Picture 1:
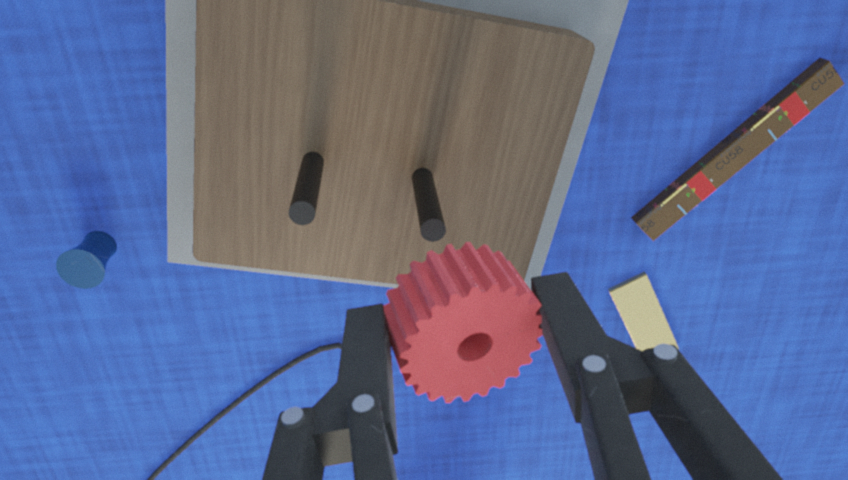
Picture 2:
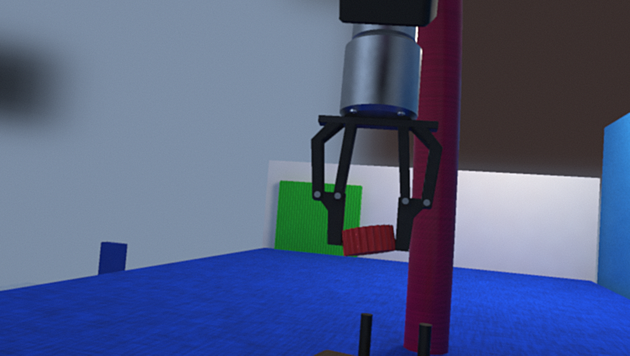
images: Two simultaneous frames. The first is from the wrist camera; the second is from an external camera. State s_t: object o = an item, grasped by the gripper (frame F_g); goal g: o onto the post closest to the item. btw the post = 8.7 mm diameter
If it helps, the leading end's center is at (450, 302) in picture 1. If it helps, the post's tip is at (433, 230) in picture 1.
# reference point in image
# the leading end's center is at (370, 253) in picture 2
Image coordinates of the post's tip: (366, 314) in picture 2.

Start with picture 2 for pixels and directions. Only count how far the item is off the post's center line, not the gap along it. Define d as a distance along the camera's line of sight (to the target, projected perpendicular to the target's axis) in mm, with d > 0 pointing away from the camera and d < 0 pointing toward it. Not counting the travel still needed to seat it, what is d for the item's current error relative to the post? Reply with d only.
-1.0
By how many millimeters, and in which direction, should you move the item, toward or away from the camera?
1.0 mm away from the camera
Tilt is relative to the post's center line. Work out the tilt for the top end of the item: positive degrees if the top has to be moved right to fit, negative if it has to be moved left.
+11°
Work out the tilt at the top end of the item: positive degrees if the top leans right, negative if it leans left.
-11°
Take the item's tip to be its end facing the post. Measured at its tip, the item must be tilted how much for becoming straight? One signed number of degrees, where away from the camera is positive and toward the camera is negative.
+8°
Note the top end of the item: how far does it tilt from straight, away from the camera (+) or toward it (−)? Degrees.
8°
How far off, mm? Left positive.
0.8 mm
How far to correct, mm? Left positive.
-0.8 mm
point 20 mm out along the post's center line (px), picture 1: (439, 260)
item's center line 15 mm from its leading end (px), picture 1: (470, 339)
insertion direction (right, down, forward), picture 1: [-0.08, -0.47, 0.88]
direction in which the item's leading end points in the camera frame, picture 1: [-0.30, -0.54, 0.79]
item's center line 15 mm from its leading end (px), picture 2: (367, 232)
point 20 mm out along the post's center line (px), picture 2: (368, 286)
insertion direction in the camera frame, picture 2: [-0.08, 1.00, -0.05]
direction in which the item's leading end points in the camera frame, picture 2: [0.10, 0.97, -0.21]
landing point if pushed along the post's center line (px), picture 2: (365, 314)
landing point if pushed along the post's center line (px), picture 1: (434, 227)
